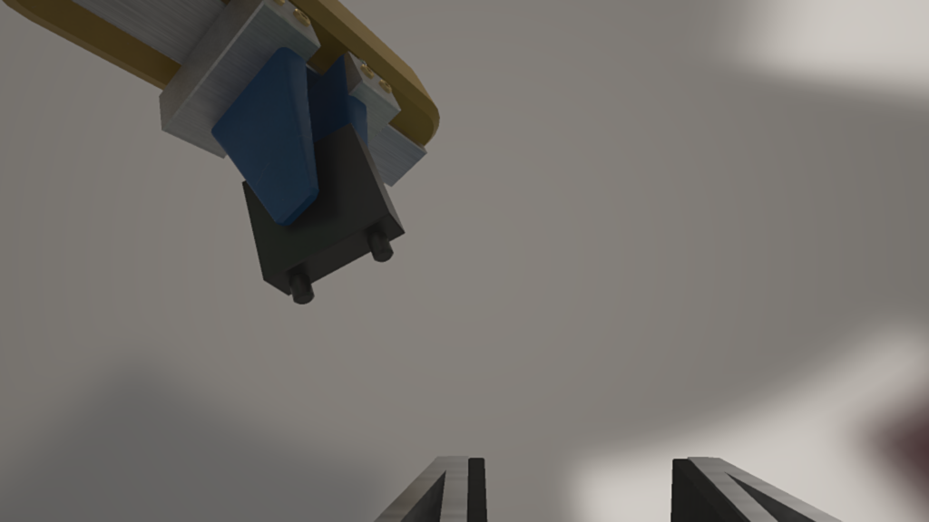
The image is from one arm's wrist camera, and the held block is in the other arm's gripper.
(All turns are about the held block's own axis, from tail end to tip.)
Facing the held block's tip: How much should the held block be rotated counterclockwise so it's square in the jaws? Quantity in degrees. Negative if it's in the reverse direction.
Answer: 20
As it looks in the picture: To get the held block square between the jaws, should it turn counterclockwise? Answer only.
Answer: Yes
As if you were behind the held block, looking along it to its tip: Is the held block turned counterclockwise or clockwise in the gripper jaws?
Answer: Counterclockwise
